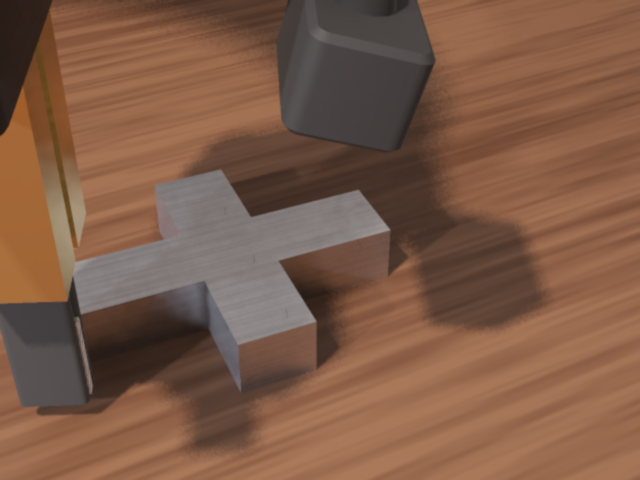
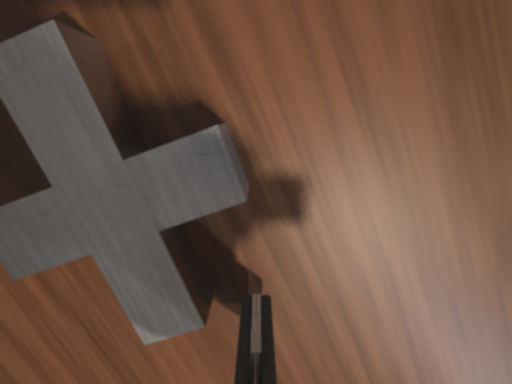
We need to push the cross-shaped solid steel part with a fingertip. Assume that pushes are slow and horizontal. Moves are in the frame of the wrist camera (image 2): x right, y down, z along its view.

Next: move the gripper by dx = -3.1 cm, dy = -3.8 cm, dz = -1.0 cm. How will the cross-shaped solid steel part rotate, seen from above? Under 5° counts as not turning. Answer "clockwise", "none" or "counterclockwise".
none

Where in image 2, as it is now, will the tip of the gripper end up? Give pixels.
(165, 214)

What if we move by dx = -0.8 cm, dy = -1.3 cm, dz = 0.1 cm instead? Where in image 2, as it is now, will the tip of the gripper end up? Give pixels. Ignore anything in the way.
(234, 278)

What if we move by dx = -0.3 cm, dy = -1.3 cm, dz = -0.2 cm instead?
(248, 279)

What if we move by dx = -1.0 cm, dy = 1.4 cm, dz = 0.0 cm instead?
(229, 352)

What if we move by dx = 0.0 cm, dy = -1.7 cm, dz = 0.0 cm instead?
(256, 268)
